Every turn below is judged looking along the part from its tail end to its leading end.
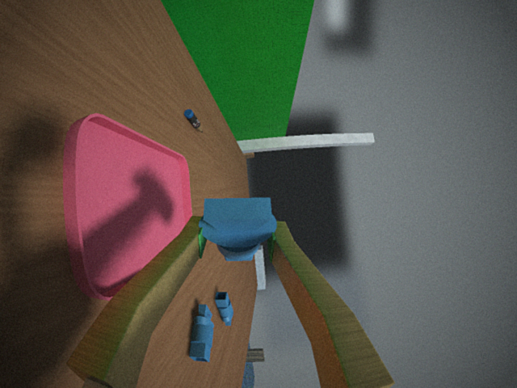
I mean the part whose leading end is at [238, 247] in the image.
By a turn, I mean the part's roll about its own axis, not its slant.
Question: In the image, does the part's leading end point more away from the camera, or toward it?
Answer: Away

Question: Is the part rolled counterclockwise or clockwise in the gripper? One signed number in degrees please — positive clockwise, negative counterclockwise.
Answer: -5
